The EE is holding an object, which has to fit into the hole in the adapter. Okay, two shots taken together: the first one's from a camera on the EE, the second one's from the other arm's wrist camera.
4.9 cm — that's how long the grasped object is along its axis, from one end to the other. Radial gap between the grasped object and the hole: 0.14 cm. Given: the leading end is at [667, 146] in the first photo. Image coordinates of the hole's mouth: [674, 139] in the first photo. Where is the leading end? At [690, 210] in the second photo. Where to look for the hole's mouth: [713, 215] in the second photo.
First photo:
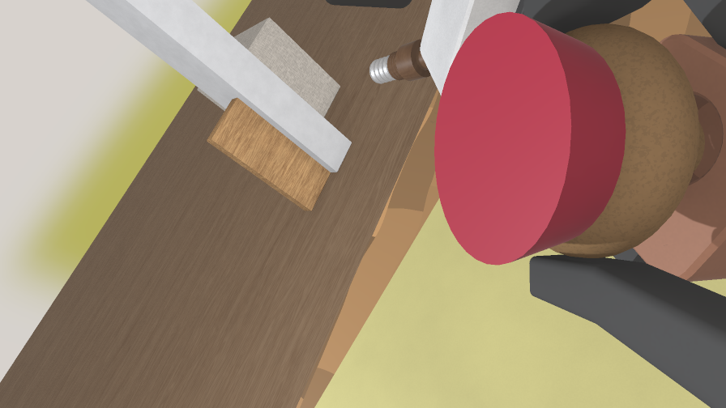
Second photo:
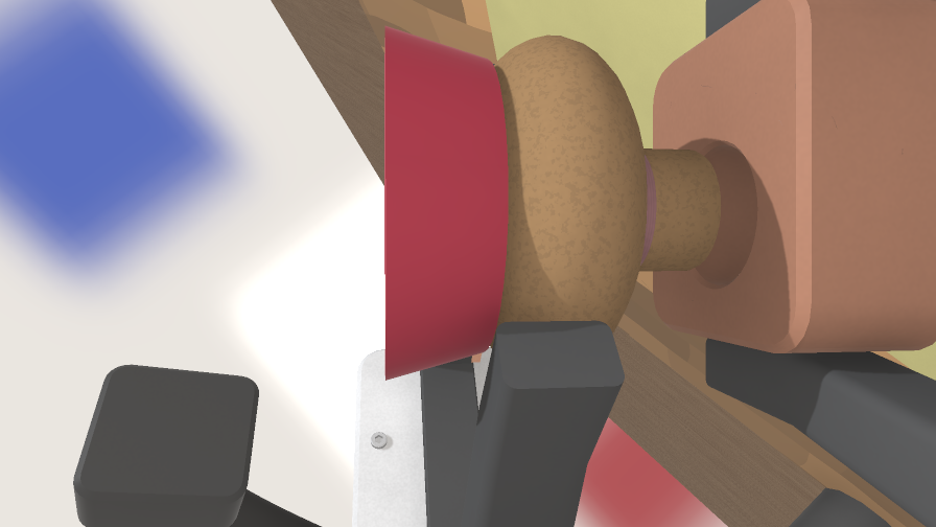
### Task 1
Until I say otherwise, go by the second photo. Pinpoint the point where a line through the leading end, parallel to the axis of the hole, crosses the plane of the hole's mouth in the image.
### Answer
[708, 211]
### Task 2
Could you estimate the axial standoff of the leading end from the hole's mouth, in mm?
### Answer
3.1 mm
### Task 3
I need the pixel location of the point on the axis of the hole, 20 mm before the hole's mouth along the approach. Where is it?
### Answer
[592, 214]
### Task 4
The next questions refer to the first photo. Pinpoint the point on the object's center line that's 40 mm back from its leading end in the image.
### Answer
[521, 143]
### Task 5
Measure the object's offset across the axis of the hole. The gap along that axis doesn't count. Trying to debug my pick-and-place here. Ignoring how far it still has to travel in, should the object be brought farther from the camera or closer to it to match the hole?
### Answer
Farther
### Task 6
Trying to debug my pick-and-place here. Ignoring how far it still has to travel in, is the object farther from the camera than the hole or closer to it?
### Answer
Closer
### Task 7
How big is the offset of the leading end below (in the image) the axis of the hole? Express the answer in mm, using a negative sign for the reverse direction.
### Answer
1.6
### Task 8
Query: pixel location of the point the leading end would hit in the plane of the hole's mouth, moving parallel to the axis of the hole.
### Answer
[677, 146]
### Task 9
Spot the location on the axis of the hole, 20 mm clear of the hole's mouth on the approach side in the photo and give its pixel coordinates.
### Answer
[607, 138]
